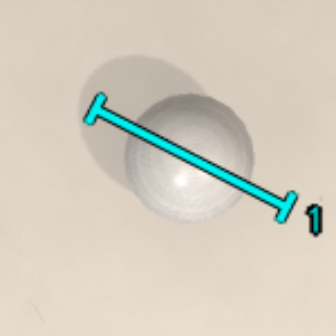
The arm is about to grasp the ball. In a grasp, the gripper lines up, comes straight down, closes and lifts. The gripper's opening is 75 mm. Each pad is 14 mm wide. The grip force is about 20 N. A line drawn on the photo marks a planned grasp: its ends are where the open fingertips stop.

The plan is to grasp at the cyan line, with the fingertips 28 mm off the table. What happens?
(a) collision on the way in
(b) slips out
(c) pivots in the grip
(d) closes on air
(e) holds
e
